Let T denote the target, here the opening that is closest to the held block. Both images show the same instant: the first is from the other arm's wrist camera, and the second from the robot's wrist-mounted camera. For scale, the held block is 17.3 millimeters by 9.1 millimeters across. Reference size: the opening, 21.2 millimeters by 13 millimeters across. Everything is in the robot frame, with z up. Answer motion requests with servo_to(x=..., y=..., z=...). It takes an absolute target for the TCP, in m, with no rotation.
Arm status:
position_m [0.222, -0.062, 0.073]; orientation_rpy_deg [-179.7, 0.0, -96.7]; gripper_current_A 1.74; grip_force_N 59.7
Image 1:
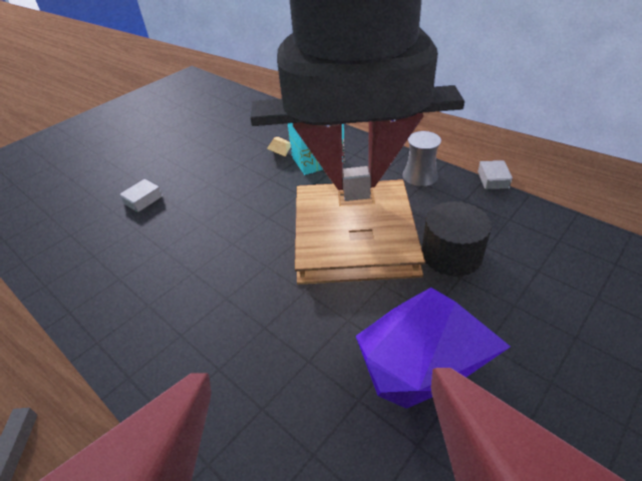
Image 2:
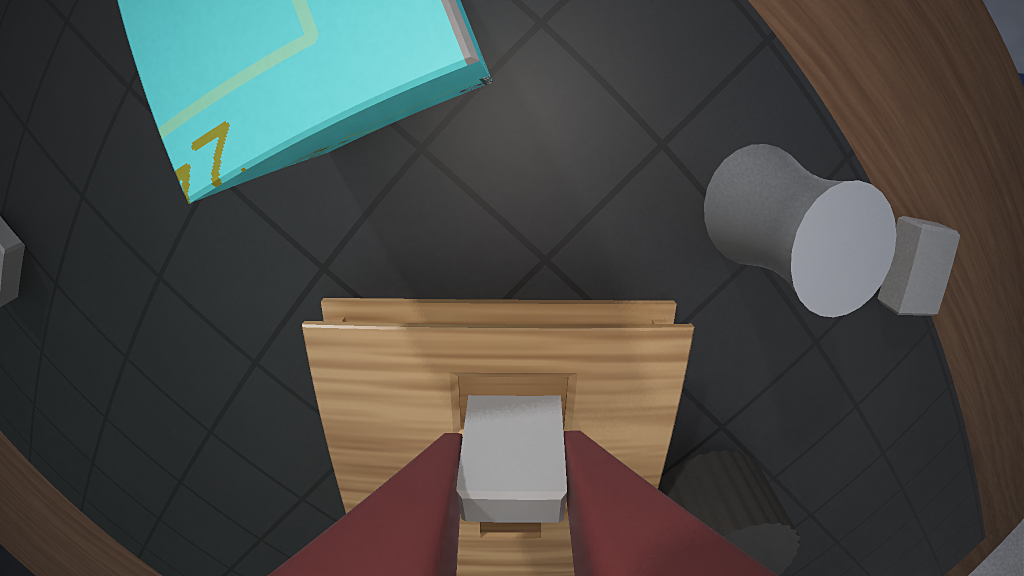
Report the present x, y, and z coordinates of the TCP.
[0.222, -0.062, 0.073]
